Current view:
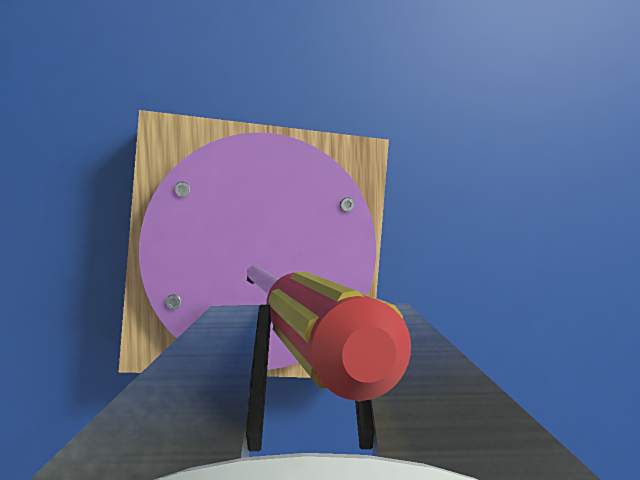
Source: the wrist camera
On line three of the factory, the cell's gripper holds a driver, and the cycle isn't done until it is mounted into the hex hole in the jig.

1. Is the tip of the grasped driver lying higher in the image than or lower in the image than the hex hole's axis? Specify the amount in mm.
Higher, 4.0 mm
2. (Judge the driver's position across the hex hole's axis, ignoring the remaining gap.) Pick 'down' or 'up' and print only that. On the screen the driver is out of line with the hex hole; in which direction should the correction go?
down
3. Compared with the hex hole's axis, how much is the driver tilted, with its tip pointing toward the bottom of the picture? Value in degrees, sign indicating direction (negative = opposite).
0
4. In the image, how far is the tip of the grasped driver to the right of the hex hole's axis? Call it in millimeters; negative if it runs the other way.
-2.4
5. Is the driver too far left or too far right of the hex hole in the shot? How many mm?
Left, 2.4 mm
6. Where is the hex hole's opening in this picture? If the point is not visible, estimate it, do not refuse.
x=252, y=277
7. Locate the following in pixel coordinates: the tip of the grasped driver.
x=252, y=272
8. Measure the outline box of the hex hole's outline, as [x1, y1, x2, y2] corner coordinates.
[246, 271, 258, 284]
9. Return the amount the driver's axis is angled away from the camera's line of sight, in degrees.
7 degrees
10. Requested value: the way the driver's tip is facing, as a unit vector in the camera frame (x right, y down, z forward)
[-0.21, -0.02, 0.98]
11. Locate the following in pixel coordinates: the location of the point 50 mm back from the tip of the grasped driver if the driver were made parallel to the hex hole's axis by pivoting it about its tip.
x=272, y=286
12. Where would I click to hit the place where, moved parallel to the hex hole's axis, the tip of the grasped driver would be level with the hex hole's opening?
x=246, y=267
